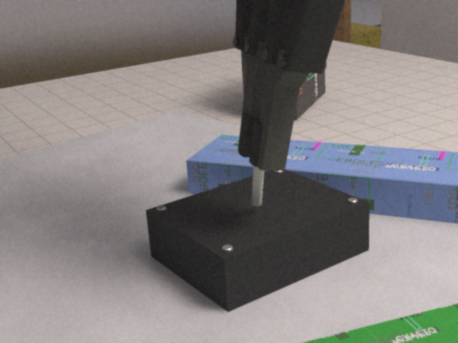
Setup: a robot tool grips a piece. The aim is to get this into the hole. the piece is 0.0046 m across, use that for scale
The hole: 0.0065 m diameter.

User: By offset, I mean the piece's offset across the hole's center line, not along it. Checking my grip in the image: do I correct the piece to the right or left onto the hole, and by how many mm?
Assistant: Right, 0.9 mm

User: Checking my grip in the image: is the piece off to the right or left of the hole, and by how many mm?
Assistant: Left, 0.9 mm

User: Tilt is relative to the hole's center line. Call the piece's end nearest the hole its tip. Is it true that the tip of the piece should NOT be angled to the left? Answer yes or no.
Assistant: yes

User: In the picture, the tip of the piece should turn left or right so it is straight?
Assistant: right

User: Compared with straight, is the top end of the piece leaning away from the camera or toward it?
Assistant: Toward

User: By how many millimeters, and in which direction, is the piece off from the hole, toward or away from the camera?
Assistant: 27.0 mm toward the camera
